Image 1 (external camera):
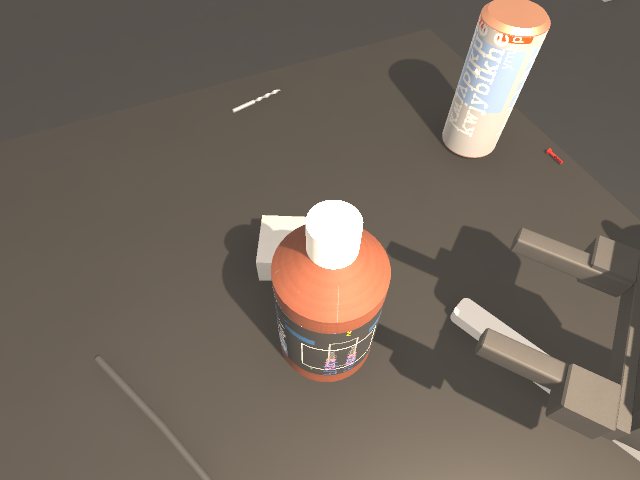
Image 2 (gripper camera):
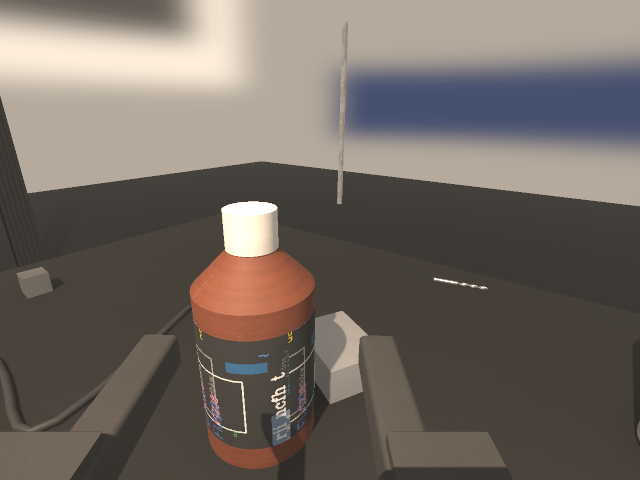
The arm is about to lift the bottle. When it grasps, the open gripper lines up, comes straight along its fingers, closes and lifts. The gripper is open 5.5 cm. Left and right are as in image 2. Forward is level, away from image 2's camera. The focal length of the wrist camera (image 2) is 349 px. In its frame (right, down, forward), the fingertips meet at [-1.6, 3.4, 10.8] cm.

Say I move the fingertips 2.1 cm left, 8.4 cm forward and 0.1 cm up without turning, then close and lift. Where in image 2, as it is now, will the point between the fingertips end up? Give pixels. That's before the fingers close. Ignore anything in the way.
[251, 246]

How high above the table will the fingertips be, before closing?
12.0 cm

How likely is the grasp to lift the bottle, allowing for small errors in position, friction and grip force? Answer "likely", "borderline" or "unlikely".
likely
